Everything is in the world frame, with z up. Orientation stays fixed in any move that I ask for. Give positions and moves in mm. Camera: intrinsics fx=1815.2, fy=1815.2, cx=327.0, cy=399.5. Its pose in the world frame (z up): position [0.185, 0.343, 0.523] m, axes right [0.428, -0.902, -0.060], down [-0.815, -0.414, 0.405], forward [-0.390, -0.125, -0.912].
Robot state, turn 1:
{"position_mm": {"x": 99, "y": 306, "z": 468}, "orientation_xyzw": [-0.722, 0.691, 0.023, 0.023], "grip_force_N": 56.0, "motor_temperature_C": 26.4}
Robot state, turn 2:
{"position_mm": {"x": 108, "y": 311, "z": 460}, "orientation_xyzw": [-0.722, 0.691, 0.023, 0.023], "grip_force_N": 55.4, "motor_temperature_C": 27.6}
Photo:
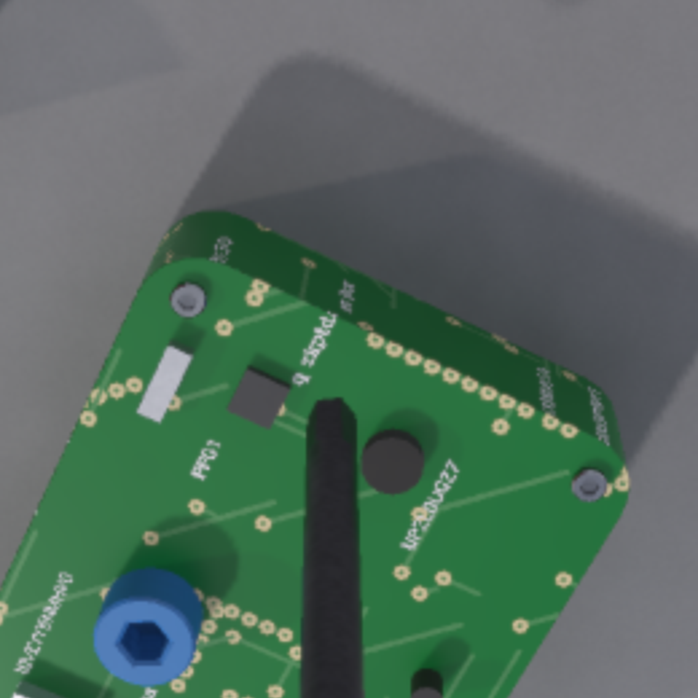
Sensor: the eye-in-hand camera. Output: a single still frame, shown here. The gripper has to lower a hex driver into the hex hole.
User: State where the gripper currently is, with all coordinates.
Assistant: {"x": 108, "y": 311, "z": 460}
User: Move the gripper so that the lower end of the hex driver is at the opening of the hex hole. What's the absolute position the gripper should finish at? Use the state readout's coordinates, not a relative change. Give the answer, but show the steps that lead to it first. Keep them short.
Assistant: Now at {"x": 108, "y": 311, "z": 460}
Move by {"x": -42, "y": 6, "z": -11}
x: 108 - 42 = 66
y: 311 + 6 = 317
z: 460 - 11 = 449
Final answer: {"x": 66, "y": 317, "z": 449}
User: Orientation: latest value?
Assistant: [-0.722, 0.691, 0.023, 0.023]
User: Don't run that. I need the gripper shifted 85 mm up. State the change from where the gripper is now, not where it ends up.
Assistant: {"x": 0, "y": 0, "z": 85}
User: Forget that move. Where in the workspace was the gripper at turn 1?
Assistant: {"x": 99, "y": 306, "z": 468}
